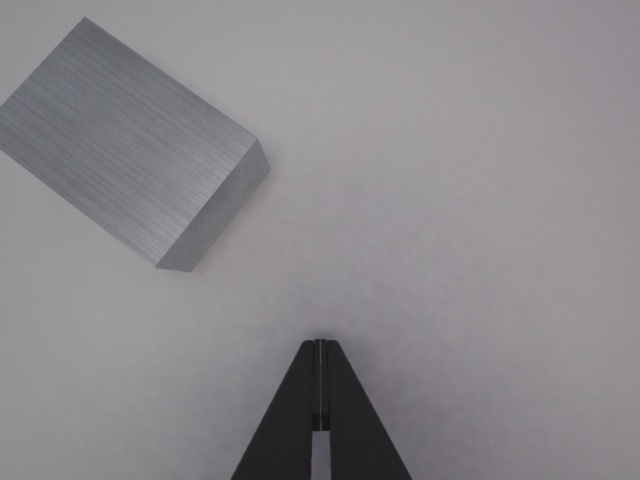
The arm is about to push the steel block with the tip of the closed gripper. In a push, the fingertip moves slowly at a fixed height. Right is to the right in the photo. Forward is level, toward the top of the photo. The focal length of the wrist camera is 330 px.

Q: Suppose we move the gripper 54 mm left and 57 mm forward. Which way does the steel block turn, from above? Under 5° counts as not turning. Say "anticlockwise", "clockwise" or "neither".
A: neither
